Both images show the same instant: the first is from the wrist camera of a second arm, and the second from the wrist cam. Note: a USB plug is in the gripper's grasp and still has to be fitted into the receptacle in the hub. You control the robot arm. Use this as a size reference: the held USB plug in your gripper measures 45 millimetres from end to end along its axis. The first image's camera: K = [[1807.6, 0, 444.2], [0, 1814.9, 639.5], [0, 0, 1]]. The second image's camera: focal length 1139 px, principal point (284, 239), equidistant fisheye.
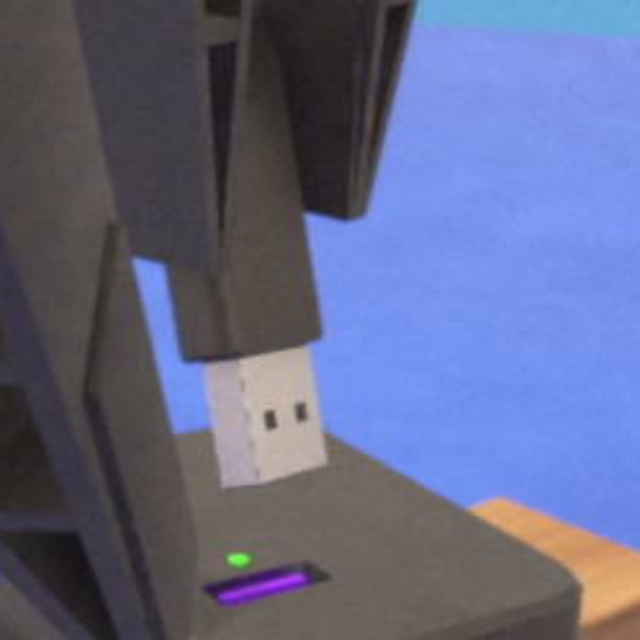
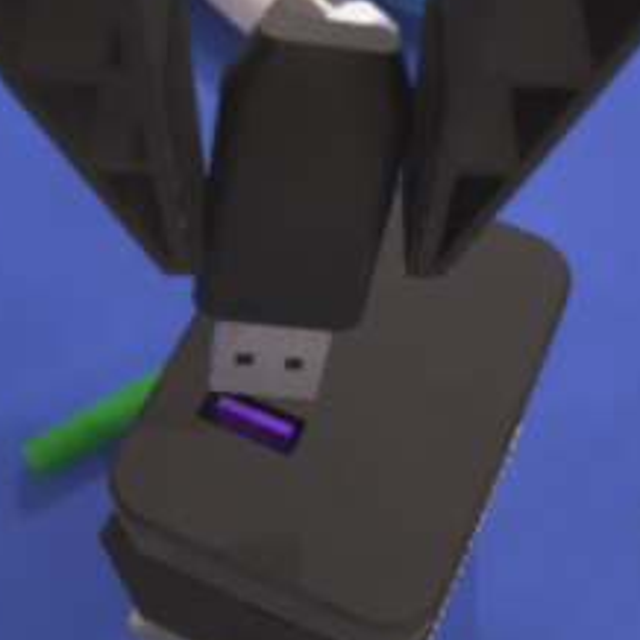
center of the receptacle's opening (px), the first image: (267, 582)
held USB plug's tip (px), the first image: (276, 477)
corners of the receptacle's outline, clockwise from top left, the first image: (197, 587), (306, 559), (335, 578), (225, 607)
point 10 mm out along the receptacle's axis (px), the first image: (269, 488)
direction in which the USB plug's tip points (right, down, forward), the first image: [0.15, 0.97, 0.19]
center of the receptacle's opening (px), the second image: (251, 418)
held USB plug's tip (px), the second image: (262, 382)
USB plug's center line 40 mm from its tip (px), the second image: (321, 79)
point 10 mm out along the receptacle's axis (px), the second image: (249, 384)
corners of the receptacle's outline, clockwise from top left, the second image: (214, 380), (308, 421), (290, 457), (194, 415)
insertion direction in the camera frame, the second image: [0.00, 0.53, 0.85]
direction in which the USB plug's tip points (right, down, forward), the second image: [-0.15, 0.76, 0.63]
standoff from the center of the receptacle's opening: 0.0106 m
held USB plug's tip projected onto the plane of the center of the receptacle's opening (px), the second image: (263, 418)
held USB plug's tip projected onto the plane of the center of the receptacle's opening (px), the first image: (274, 577)
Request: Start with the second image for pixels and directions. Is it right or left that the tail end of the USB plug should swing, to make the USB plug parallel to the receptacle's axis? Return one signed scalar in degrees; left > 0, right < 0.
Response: 9.2
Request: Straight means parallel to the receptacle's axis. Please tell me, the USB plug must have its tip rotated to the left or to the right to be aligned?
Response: To the right.
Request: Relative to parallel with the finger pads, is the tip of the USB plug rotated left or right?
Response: left
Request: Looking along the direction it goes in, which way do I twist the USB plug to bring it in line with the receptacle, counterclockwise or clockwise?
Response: Twist it 24.4° clockwise.
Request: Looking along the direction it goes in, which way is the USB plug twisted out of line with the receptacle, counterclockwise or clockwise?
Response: It's twisted 24.4° counterclockwise out of line.
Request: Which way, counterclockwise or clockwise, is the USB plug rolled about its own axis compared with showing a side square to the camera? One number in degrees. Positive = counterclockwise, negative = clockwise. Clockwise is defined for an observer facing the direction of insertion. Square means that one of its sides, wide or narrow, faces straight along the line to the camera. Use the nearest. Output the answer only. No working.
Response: 7.8
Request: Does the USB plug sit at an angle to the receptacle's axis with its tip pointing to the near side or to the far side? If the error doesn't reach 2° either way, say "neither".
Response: near side
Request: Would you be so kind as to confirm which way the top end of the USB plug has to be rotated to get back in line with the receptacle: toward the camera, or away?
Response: Toward
